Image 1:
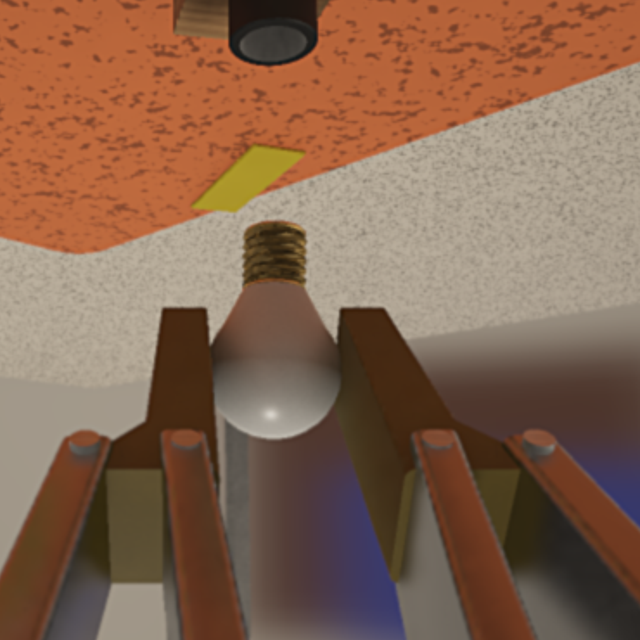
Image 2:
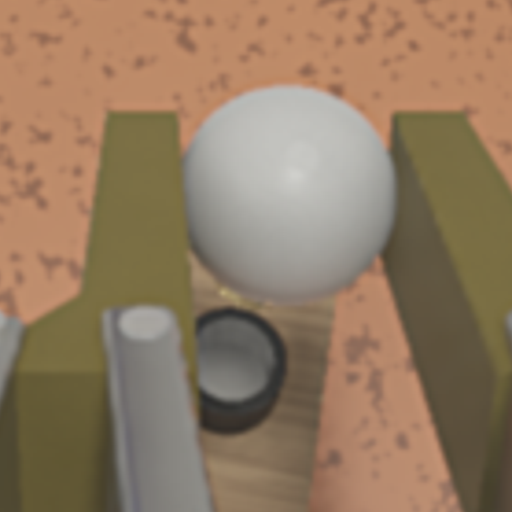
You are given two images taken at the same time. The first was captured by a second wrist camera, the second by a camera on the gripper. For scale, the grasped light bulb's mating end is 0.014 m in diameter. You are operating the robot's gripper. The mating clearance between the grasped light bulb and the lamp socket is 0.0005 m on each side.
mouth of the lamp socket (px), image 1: (273, 44)
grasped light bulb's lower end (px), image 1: (274, 232)
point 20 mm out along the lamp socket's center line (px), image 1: (275, 127)
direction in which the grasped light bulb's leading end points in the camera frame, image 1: [0.04, -0.96, 0.26]
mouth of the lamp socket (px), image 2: (231, 358)
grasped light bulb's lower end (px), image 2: (254, 265)
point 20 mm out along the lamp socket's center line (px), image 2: (239, 321)
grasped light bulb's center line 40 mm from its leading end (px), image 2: (296, 170)
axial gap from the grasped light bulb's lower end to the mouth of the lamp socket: 44 mm
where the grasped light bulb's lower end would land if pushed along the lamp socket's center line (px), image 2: (234, 355)
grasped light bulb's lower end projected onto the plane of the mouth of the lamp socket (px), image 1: (270, 45)
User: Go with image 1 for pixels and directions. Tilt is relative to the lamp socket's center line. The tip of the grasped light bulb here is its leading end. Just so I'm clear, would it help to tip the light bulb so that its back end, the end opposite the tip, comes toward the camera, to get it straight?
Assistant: No
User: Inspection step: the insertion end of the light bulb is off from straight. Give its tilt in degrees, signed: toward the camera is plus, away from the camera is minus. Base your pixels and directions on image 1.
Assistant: -5.1°
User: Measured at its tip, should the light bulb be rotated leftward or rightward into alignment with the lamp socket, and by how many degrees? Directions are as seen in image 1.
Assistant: Leftward, 1.8°
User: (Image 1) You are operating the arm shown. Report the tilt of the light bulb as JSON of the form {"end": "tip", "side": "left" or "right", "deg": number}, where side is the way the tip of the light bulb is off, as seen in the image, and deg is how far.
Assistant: {"end": "tip", "side": "right", "deg": 1.8}
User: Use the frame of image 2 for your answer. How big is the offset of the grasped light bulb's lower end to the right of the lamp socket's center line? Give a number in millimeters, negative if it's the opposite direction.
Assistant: 0
